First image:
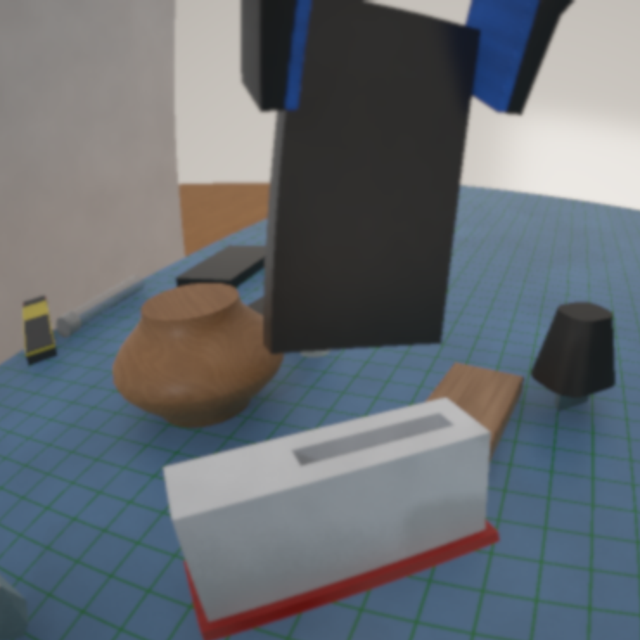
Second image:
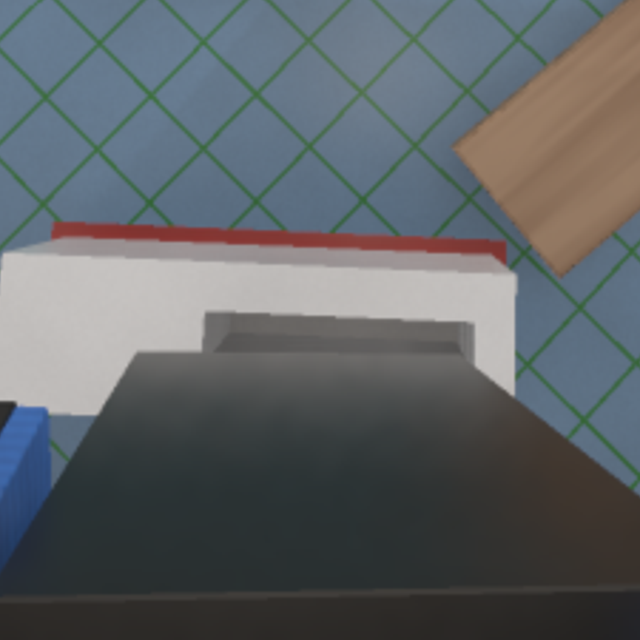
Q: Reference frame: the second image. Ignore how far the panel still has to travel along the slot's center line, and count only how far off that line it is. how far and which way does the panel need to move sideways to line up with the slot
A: 3.5 mm right

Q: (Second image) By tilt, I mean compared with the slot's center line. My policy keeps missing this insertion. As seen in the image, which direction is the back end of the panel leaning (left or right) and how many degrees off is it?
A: Right, 8 degrees

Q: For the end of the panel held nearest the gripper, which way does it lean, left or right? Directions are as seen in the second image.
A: right

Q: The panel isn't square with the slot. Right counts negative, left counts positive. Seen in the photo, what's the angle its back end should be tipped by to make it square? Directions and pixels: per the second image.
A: 8°
